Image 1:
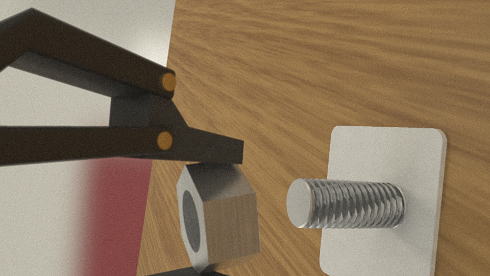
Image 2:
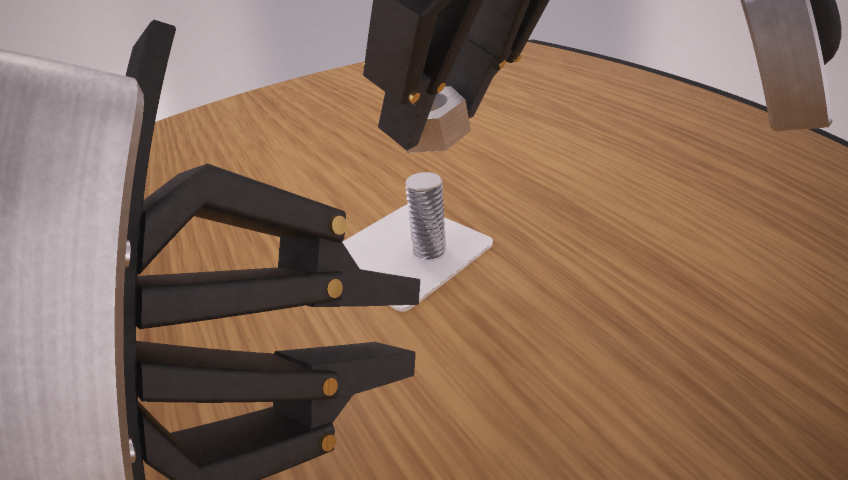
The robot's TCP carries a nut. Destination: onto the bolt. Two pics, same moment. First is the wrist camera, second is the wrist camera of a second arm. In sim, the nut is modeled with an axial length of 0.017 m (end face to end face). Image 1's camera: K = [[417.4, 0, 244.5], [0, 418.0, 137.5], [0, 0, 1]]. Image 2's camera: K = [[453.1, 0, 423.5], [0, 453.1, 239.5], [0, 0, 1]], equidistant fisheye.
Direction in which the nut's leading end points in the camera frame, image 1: [0.92, -0.11, 0.38]
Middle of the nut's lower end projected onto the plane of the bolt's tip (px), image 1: [312, 212]
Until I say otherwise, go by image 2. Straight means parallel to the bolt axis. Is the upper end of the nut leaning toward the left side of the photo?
Yes
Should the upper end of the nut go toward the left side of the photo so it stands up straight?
No
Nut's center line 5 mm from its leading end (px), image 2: [431, 124]
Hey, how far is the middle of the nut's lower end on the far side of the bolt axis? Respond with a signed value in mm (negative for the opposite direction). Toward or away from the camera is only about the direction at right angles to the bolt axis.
-8.8
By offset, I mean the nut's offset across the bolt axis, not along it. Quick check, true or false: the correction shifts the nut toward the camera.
False
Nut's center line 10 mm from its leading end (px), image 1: [211, 217]
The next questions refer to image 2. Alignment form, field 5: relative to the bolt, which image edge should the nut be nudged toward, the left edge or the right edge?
Left edge
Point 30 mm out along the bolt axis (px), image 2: [418, 126]
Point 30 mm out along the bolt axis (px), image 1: [225, 201]
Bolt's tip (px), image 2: [423, 180]
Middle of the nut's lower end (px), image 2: [433, 133]
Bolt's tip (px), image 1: [297, 202]
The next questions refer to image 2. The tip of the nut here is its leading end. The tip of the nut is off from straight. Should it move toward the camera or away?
toward
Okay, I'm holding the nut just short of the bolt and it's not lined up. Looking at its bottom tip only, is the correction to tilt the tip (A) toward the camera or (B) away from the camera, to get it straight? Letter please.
A
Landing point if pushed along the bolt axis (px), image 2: [436, 186]
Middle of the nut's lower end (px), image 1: [239, 211]
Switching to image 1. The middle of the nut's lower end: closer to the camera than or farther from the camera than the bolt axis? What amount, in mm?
10.4 mm closer
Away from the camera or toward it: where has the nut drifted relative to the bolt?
Toward it
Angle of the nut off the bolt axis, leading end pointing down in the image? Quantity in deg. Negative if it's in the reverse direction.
-11.1
